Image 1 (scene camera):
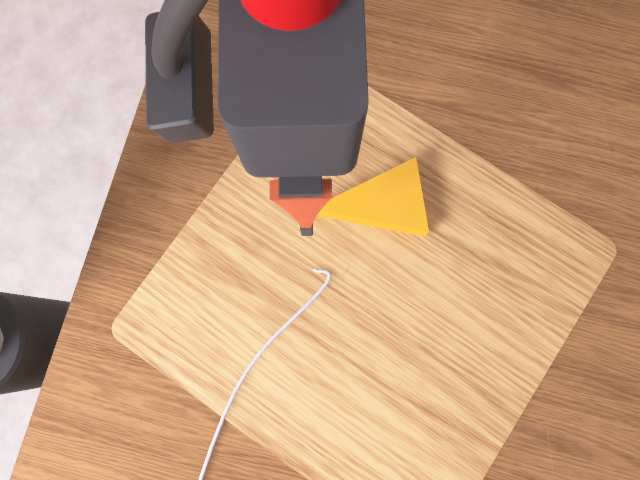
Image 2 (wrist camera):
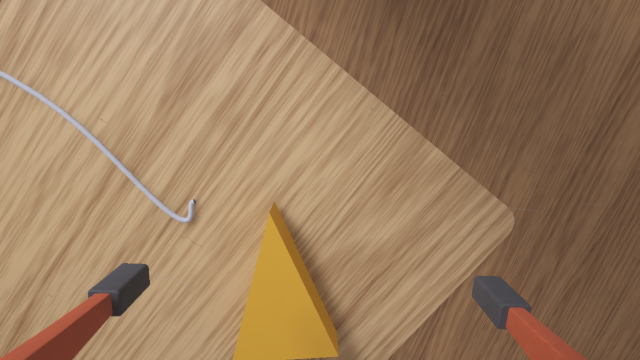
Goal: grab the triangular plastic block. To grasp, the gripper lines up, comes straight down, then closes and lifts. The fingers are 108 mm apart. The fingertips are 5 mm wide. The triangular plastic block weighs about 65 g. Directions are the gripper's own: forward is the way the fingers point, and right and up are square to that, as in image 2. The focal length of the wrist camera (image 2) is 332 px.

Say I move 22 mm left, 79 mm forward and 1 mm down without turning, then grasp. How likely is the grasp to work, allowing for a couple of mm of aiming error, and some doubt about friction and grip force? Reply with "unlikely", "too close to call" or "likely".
too close to call

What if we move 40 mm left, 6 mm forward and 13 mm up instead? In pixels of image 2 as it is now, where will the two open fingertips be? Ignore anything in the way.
(39, 226) and (354, 237)

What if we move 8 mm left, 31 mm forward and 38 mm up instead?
(160, 148) and (429, 158)
